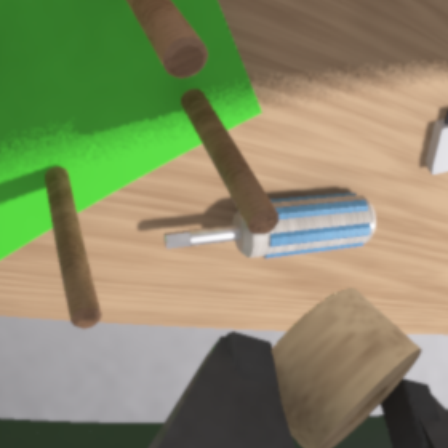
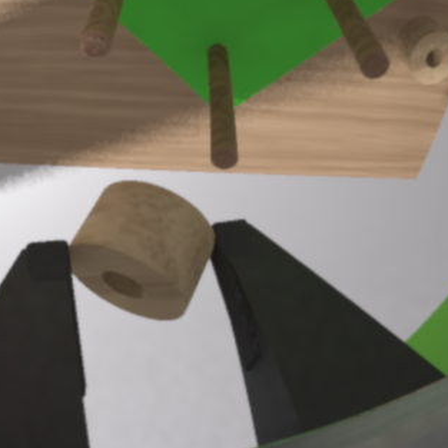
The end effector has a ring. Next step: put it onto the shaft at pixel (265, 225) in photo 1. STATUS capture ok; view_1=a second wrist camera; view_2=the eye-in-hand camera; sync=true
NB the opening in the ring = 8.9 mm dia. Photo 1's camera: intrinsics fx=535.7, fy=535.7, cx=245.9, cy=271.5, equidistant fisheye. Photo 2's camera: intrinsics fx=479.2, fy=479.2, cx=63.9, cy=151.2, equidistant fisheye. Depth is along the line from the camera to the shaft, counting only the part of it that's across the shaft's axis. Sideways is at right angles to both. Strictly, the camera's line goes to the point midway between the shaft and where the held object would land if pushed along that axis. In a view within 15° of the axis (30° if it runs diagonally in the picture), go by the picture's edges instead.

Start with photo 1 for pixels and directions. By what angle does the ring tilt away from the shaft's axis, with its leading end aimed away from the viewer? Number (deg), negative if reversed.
-10
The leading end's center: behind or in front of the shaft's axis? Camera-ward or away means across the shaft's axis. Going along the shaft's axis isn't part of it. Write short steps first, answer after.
Photo 1: leading end at (306, 342), shaft at (265, 225)
Photo 2: leading end at (156, 222), shaft at (94, 47)
Let g be the gap along the axis, d the offset away from photo 1's camera, and s the offset to the right in photo 1
s ≈ -4.2 mm
In photo 1 it looks 20.5 mm out along the axis: 0.78 g + 0.63 d + 0.01 s = 20.5
In photo 2 it looks 22.0 mm across the axis (right is positive): -0.91 d - 0.42 s = 22.0
Solving: g = 44.3 mm, d = -22.2 mm
Answer: In front
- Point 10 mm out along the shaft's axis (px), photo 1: (282, 254)
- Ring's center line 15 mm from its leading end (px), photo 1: (369, 405)
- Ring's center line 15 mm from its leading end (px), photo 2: (123, 285)
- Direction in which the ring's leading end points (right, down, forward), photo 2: [0.49, -0.69, 0.53]
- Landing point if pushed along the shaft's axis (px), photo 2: (168, 89)
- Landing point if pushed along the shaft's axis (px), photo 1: (218, 178)
